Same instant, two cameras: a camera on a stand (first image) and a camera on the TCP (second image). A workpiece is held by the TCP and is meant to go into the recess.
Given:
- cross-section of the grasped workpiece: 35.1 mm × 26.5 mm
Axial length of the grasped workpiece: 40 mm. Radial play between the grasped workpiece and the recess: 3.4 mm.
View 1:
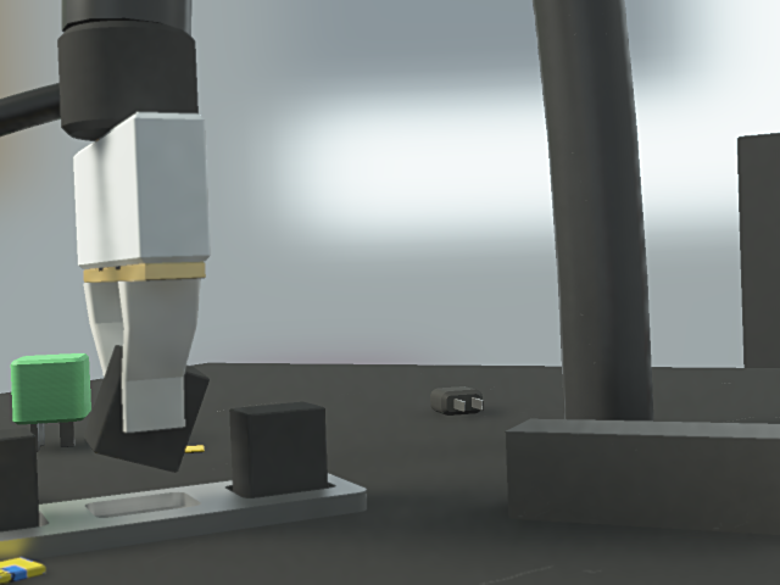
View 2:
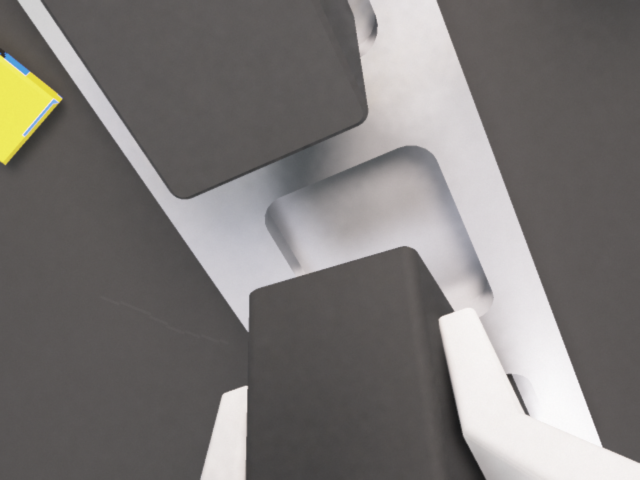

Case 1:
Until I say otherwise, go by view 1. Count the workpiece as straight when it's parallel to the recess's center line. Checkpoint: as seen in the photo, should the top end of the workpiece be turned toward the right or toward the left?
left
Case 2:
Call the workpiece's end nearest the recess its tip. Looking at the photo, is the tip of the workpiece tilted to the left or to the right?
To the left.
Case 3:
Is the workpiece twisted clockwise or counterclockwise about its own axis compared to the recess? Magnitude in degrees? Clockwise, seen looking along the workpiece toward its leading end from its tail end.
0°
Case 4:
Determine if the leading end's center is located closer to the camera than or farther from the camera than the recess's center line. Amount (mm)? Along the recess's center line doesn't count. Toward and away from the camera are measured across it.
closer, 3 mm
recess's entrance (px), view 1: [142, 504]
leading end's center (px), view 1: [129, 455]
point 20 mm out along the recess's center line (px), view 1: [140, 455]
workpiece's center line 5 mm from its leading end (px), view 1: [134, 443]
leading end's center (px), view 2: [369, 318]
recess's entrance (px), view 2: [383, 261]
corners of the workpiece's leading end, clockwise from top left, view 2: [250, 290], [409, 244], [471, 342], [340, 373]
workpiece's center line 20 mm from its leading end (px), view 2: [381, 438]
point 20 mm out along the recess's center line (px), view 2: [392, 330]
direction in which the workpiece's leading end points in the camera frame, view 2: [-0.04, -0.81, 0.59]
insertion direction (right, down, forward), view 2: [0.00, -0.55, 0.84]
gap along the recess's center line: 21 mm
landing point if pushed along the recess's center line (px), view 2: [362, 247]
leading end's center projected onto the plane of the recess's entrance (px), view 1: [132, 506]
